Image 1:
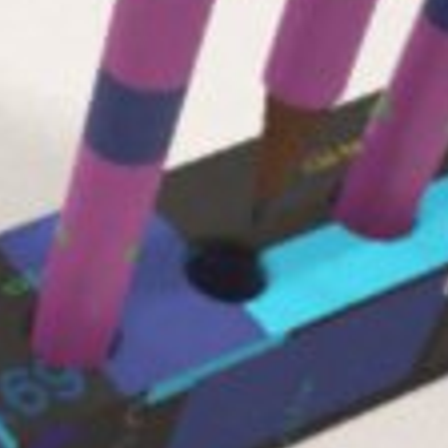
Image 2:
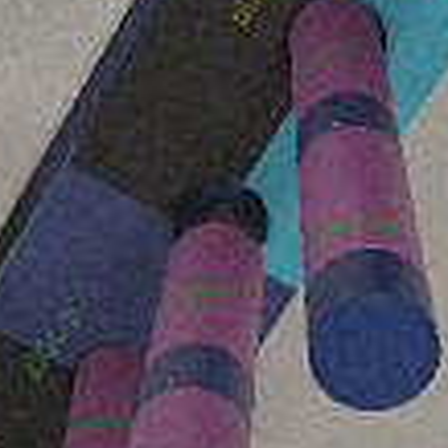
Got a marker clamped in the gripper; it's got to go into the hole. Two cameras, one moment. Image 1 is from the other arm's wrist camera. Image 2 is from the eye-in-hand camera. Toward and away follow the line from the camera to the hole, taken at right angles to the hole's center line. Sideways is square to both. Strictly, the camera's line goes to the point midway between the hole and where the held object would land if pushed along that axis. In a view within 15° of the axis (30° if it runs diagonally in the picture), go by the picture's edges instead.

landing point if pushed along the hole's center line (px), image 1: x=244, y=251
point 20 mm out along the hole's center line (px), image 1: x=265, y=169
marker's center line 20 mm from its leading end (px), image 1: x=293, y=111
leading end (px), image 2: x=225, y=209
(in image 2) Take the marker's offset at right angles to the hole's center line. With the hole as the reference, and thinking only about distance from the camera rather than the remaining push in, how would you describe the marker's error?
Closer to the camera than the target
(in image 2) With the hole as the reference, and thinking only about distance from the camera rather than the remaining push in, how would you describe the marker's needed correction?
Further from the camera
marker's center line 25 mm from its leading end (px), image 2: x=216, y=269
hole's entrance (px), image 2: x=220, y=226
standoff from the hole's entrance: 6 mm
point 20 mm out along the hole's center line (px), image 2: x=218, y=283
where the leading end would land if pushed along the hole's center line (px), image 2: x=225, y=192
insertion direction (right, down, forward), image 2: [0.02, -0.50, 0.87]
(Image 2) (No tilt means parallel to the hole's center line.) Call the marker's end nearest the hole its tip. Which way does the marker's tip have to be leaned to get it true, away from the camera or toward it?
Toward
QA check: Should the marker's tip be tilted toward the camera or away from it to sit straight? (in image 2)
The tip should be tilted 4.0° toward the camera.
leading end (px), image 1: x=255, y=222
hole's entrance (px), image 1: x=228, y=268
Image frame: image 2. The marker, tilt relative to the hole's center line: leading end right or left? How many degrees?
2.0 deg right
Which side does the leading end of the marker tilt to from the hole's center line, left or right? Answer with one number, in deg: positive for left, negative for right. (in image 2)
-2.0
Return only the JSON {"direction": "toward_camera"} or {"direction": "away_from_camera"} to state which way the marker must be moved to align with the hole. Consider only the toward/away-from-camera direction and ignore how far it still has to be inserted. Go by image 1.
{"direction": "toward_camera"}
